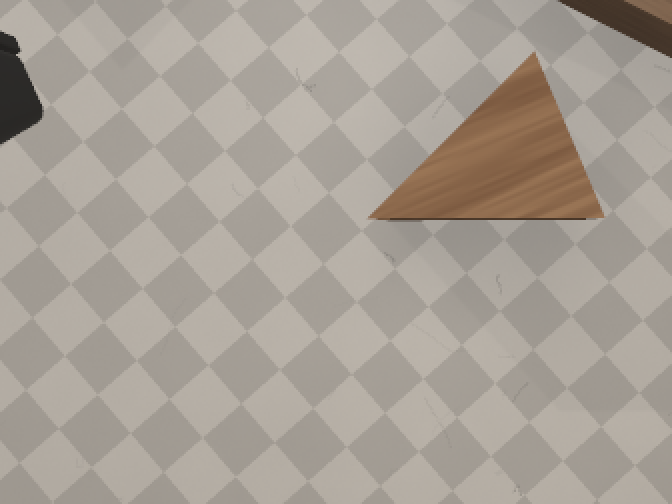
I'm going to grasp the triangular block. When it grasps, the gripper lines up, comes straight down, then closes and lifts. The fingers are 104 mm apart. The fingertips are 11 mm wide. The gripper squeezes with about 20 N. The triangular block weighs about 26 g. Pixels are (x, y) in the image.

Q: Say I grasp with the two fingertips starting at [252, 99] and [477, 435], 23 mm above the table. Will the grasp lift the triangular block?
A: No.
